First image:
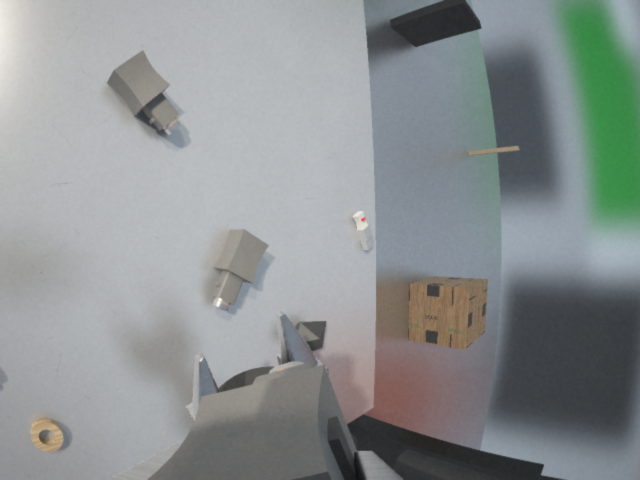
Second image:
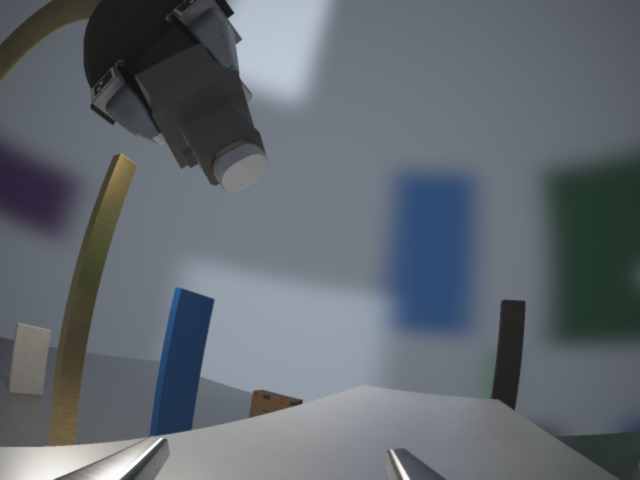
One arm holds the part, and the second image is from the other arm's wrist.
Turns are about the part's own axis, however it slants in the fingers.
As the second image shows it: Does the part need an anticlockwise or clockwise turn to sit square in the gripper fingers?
Anticlockwise
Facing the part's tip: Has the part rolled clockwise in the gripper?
Yes
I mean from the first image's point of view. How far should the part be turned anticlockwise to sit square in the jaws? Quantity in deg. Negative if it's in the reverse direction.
-19
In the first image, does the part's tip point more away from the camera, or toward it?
Away
